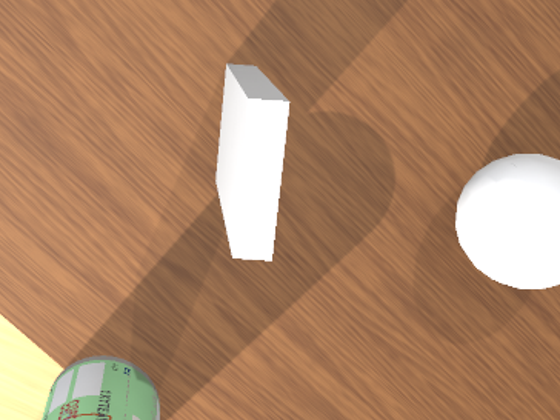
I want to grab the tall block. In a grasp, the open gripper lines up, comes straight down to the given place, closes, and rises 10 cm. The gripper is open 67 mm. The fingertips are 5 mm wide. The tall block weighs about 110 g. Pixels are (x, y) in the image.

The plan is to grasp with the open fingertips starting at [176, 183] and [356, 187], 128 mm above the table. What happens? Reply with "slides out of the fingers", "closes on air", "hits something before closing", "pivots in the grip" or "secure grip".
closes on air
